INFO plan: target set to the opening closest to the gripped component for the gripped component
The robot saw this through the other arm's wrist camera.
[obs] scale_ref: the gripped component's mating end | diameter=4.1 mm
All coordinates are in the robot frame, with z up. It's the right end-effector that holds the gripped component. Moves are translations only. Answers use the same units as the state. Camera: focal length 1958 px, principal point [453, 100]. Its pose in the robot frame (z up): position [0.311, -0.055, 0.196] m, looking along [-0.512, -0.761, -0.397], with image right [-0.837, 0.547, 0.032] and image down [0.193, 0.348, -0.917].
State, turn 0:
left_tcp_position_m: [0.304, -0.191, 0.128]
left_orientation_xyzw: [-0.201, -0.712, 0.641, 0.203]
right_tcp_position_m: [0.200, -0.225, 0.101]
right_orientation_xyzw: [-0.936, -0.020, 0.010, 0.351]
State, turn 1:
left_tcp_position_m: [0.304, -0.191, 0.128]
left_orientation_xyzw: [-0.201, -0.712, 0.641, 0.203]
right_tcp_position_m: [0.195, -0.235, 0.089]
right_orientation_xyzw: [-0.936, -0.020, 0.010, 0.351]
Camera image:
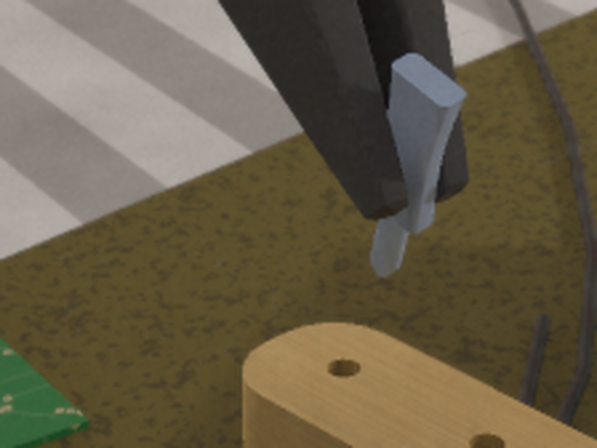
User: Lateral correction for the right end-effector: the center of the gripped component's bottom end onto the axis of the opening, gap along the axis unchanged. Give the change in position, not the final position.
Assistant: [0.003, -0.005, 0.000]

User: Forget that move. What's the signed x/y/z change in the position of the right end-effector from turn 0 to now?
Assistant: [-0.005, -0.010, -0.012]

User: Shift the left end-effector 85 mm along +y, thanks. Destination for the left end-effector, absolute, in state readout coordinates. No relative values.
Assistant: [0.304, -0.106, 0.128]

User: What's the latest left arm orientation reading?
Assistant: [-0.201, -0.712, 0.641, 0.203]
